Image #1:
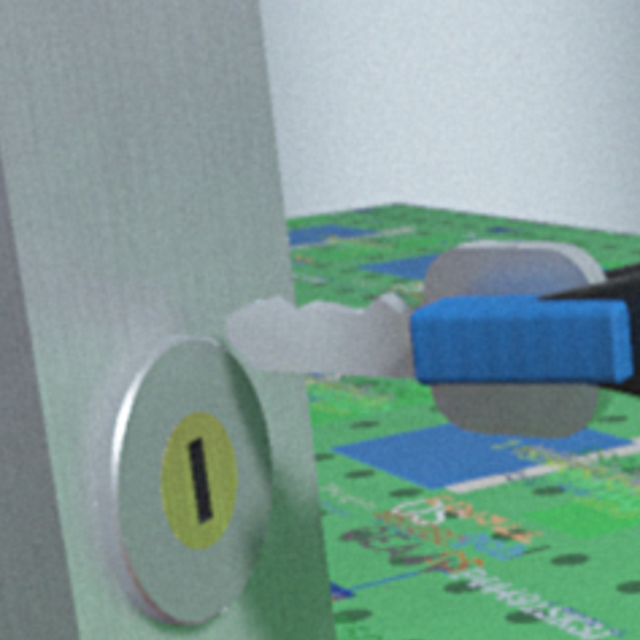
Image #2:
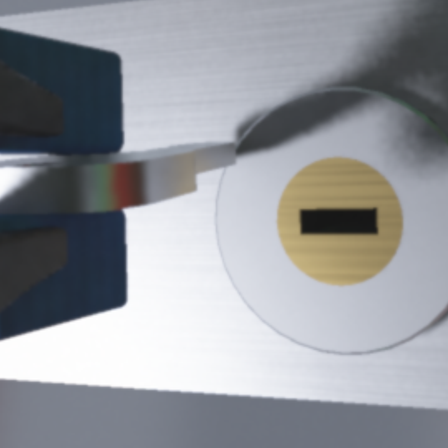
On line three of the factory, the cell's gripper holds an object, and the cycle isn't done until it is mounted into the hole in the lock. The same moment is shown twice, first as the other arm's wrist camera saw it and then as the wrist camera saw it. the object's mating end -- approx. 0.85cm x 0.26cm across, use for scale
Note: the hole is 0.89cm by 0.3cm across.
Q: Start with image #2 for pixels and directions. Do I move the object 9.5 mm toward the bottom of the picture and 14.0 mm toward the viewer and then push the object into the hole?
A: Not yet. Swing the object's back end 4° toward the top of the picture, pivoting on its tip. Then make that move, and push it straight in.
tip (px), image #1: (234, 326)
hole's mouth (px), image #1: (200, 480)
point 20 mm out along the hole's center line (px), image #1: (370, 485)
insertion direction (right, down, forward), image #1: [-0.93, -0.04, 0.37]
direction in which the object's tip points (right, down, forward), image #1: [-0.91, -0.09, 0.41]
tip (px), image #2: (209, 152)
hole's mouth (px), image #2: (338, 221)
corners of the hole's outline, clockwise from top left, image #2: (299, 208), (377, 207), (378, 234), (300, 234)
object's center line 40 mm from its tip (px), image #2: (34, 187)
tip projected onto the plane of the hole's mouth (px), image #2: (214, 152)
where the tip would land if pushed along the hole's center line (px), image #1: (223, 326)
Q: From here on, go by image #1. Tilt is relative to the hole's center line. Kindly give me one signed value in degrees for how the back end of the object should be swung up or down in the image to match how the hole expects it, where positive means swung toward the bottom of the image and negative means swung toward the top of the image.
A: -3°
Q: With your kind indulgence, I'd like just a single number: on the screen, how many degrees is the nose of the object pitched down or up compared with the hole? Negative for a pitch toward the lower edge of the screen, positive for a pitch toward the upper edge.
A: +3°
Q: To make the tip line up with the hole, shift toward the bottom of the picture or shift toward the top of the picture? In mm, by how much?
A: down, 16.3 mm
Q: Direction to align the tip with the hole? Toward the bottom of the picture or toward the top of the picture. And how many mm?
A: down, 16.3 mm
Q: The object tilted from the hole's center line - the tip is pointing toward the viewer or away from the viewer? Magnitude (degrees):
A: away, 3°
